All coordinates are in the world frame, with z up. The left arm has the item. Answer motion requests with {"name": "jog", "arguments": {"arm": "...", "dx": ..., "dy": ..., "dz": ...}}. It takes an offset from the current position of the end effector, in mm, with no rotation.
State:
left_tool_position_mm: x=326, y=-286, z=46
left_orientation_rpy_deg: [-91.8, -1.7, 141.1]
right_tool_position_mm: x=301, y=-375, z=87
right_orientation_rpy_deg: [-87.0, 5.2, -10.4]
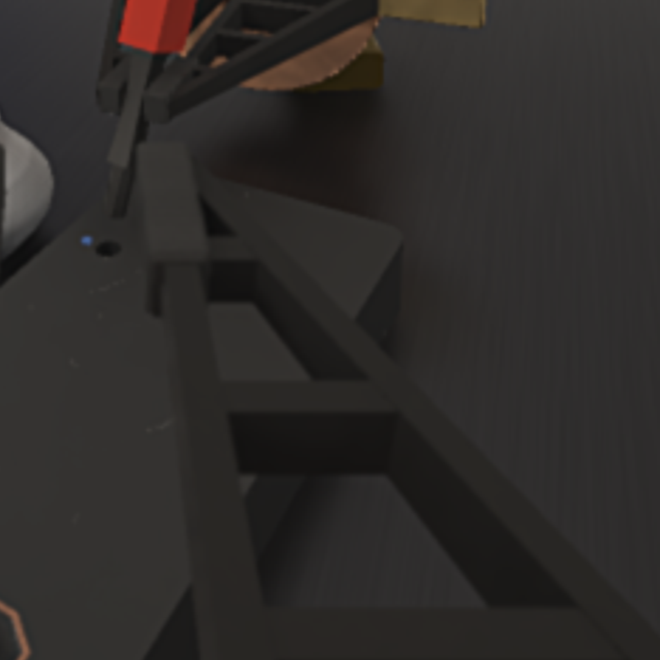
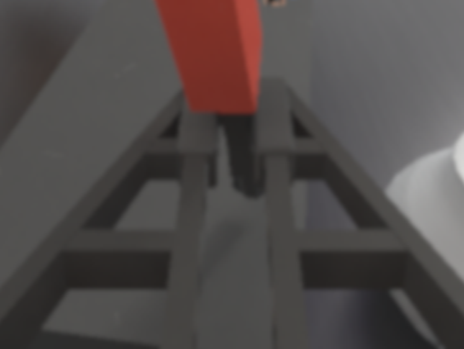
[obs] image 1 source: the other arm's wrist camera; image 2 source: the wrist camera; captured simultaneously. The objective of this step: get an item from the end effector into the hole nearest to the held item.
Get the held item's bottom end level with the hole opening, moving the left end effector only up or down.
{"name": "jog", "arguments": {"arm": "left", "dx": 0, "dy": 0, "dz": -4}}
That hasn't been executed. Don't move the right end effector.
{"name": "jog", "arguments": {"arm": "right", "dx": 0, "dy": 0, "dz": 0}}
